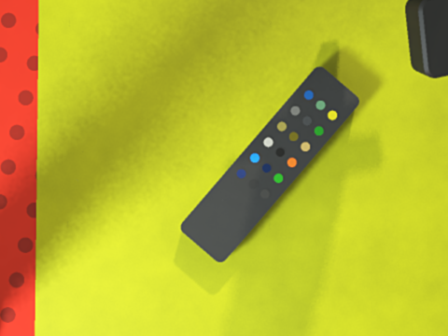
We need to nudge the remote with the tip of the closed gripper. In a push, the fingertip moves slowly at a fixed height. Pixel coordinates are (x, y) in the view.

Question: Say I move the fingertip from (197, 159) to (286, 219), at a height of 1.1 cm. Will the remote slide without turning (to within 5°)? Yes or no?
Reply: No
